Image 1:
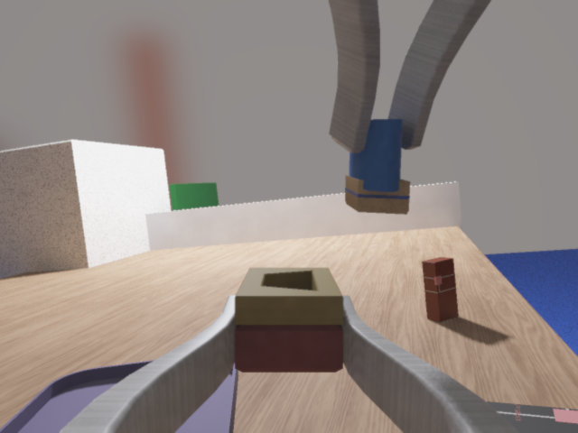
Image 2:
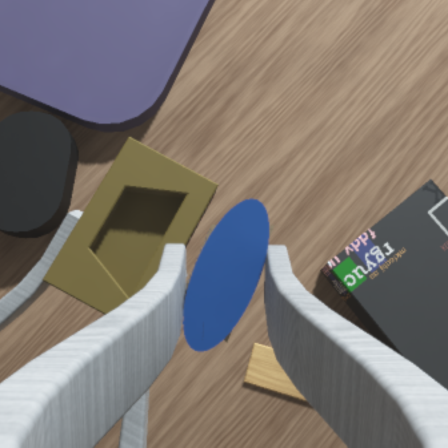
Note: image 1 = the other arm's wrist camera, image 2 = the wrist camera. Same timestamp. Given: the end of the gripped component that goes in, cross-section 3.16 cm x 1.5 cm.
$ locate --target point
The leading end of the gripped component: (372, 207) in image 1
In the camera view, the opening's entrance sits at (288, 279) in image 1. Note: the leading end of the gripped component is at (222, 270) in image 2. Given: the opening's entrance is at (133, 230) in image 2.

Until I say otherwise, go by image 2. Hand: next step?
Tilt the gripped component's rear end 2.8 degrees right and 5.8 degrees toward the top of the picture, pivoting on its leading end. Twist it 5.4 degrees clockwise, as seen from its rear end. Move the gripped component 25.4 mm left and 13.8 mm toward the top of the picture. Then guide it straight in.
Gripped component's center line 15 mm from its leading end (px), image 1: (373, 164)
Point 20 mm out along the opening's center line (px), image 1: (288, 223)
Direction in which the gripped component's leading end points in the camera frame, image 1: [0.00, 0.99, 0.17]
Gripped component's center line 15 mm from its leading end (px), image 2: (224, 271)
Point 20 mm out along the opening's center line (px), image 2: (130, 220)
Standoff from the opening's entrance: 25.4 mm
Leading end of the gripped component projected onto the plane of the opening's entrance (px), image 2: (215, 277)
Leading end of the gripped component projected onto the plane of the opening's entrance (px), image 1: (371, 279)
